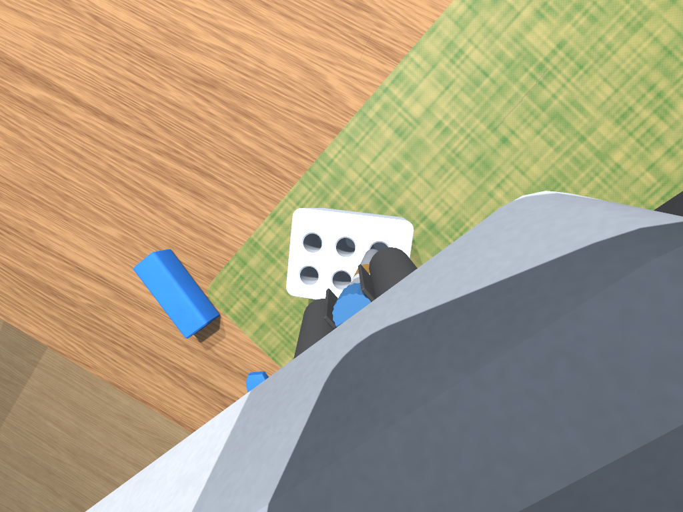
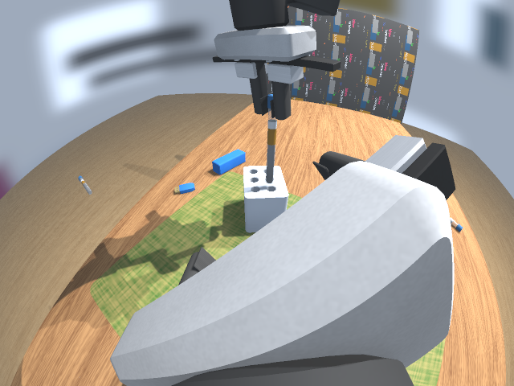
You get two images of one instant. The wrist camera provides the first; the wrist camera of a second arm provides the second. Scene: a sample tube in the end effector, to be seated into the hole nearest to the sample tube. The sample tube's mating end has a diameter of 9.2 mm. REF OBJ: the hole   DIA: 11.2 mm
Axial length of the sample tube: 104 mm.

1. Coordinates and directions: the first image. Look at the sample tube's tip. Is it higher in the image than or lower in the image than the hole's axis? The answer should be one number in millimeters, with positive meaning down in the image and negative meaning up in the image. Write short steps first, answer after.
Tip at (372, 257), hole at (379, 252)
Gap along the axis ≈ 6.9 mm
Pushed straight in, it lands at (373, 255)
Its miss has a component of 3.3 px down in the image
Scale that way ≈ 1.74 px/mm
Offset = 3.3 / 1.74 = 1.9 mm
Answer: 1.9

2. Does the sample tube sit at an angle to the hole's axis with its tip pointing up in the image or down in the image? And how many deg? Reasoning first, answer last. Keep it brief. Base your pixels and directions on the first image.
Tip at (372, 257)
50 mm back along its center line: (367, 274)
If it were straight, that would be at (367, 274)
The difference has a component of 0.0 px up in the image
At about 2.41 px/mm, that's 0.0 / 2.41 = 0.0 mm
Its back end leans asin(0.0 / 50) = 0° that way
Answer: 0°

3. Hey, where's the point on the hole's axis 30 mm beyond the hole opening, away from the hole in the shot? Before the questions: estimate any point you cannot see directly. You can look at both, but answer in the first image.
(377, 260)

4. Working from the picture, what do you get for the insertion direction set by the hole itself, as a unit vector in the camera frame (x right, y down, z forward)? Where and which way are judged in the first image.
[0.13, -0.14, 0.98]

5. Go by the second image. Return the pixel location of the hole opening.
(271, 188)

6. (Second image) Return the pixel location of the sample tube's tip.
(269, 182)

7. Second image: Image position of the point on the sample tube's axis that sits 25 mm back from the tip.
(270, 164)

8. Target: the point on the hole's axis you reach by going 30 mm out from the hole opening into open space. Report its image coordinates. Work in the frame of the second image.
(272, 167)

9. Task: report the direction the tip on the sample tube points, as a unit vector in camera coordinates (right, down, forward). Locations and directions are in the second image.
[0.00, 0.76, 0.64]

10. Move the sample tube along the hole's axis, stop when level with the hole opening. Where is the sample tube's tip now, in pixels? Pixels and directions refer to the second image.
(269, 186)

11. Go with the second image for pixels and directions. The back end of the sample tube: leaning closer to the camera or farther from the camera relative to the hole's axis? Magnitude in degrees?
0°

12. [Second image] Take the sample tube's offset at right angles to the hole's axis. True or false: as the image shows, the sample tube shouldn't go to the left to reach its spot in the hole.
True

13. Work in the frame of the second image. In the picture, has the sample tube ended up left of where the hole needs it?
Yes
